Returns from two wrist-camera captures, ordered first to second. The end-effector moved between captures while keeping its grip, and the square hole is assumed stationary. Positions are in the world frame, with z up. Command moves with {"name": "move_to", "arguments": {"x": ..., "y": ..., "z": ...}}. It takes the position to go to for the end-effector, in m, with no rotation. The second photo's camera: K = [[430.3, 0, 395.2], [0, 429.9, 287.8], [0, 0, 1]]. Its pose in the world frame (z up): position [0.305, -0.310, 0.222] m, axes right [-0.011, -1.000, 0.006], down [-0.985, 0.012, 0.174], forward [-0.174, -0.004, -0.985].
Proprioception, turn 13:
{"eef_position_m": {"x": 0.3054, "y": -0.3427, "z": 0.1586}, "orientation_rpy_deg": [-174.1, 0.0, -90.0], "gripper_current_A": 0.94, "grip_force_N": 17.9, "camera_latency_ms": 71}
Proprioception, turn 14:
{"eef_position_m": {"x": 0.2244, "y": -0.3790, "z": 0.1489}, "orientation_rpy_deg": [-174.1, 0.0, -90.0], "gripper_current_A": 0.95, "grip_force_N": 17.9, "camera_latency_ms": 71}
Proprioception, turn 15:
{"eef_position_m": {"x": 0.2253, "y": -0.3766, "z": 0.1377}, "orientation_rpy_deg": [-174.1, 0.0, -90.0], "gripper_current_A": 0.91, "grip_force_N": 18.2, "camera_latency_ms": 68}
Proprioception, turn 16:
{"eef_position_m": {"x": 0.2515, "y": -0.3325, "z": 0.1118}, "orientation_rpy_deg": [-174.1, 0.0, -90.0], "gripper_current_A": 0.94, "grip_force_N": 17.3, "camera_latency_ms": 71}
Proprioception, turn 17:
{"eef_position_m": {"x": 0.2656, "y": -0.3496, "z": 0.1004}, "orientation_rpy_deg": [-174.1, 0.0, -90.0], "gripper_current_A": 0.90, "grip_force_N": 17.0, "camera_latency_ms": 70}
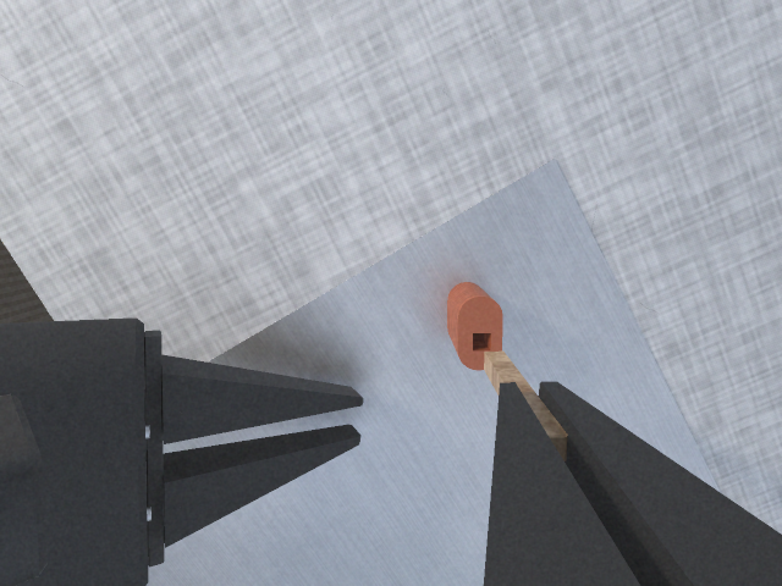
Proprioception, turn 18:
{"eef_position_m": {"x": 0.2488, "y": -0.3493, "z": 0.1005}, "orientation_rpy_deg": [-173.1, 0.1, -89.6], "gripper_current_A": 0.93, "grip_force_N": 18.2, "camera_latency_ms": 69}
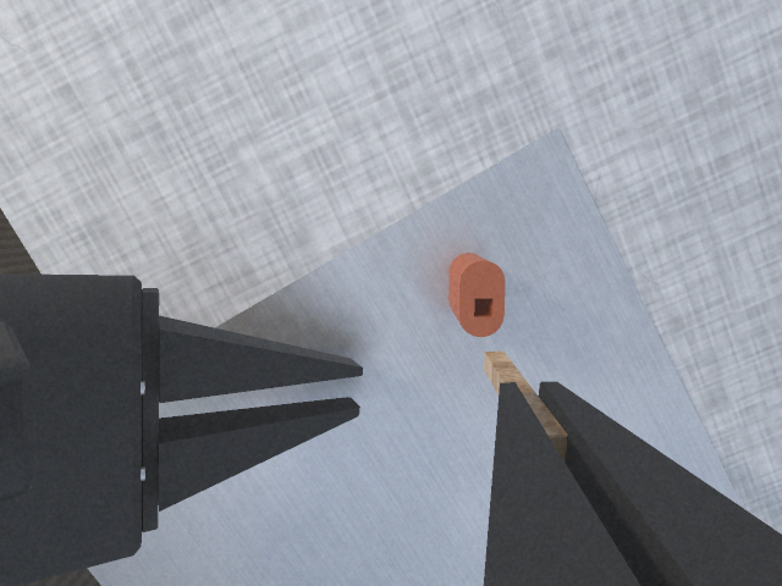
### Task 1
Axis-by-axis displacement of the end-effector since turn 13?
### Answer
{"x": -0.0566, "y": -0.0066, "z": -0.0581}
